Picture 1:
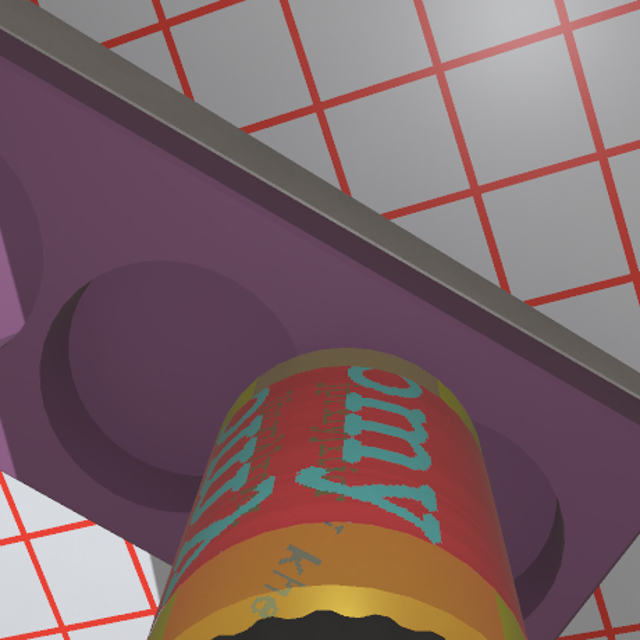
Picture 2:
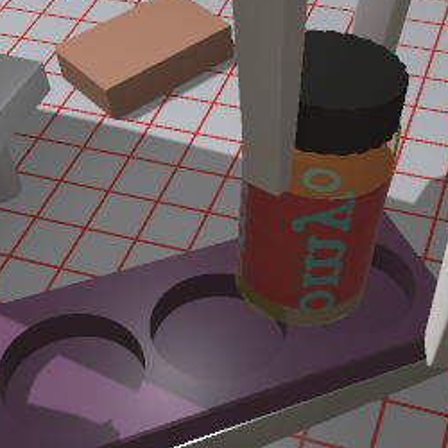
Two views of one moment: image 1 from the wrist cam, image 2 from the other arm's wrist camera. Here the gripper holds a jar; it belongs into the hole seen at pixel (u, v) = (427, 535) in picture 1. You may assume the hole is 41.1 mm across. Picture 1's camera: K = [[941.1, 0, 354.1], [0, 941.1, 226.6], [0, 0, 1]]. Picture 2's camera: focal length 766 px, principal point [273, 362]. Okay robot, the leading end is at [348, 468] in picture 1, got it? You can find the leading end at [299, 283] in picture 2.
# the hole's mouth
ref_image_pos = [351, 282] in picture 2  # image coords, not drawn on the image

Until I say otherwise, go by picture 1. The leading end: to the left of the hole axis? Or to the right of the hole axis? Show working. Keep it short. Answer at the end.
Leading end at [348, 468], hole at [427, 535]
Gap along the axis ≈ 1.7 mm
Pushed straight in, it lands at [349, 462]
Its miss has a component of 86.2 px to the left
Scale that way ≈ 6.64 px/mm
Offset = 86.2 / 6.64 = 13.0 mm
So: Left
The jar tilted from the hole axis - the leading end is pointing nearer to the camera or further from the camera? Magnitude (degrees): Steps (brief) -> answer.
If it were straight, the jar would be seen about 30° from end-on
It's seen about 28° from end-on
Its tail end leans 30 - 28 = 2° nearer to the camera, so its leading end points further from the camera
So: 2 deg further
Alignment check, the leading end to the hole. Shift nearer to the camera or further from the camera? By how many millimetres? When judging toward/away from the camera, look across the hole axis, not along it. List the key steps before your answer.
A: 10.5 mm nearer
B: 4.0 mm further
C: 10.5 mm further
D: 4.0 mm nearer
Picture 1: leading end at [348, 468], hole at [427, 535]
Picture 2: leading end at [299, 283], hole at [351, 282]
Let g be the gap along the axis, d the offset away from picture 1's camera, and s the offset to the right in picture 1
s ≈ -13.0 mm
In picture 1 it looks -8.7 mm out along the axis: 0.55 g + 0.83 d + 0.07 s = -8.7
In picture 2 it looks -3.1 mm out along the axis: 0.68 g - 0.37 d + 0.63 s = -3.1
Solving: g = 1.7 mm, d = -10.5 mm
So: C
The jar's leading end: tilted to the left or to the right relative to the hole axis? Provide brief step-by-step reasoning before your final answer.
Leading end at [348, 468]
30 mm back along its center line: [342, 593]
If it were straight, that would be at [320, 597]
The difference has a component of 21.2 px to the right
At about 8.51 px/mm, that's 21.2 / 8.51 = 2.5 mm
Its tail end leans asin(2.5 / 30) = 5° that way, so its leading end points to the left
So: Left
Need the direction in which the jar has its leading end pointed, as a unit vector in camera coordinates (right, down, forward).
[0.02, -0.24, 0.97]
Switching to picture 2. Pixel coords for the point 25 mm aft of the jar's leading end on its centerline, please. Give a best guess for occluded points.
[308, 219]
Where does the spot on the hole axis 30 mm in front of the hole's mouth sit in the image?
[365, 210]
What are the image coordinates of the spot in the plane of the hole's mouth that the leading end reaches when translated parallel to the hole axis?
[299, 287]
